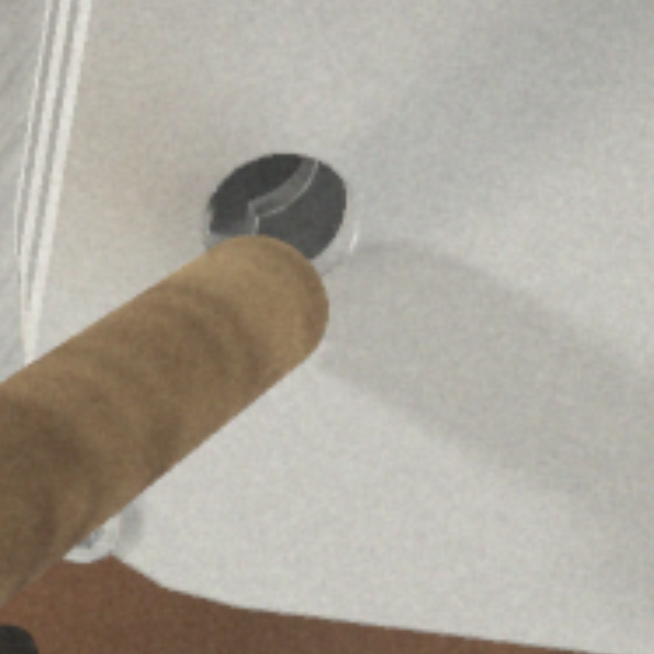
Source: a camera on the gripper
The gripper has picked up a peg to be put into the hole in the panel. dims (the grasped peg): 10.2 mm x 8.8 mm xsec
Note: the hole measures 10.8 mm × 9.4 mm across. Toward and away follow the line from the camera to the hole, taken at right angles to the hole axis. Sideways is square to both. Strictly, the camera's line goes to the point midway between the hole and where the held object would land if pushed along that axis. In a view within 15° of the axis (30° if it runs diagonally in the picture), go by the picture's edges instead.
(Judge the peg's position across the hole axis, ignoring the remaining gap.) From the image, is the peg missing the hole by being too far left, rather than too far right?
Yes
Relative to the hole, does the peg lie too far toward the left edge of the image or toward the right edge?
It lies too far toward the left edge.
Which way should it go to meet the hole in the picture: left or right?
Right
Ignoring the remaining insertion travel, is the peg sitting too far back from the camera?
Yes.
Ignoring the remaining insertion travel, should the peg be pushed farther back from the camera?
No.
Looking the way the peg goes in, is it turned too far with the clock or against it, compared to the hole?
With it
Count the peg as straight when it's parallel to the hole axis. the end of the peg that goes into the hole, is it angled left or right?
right
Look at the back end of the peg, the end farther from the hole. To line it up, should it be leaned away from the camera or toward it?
Away
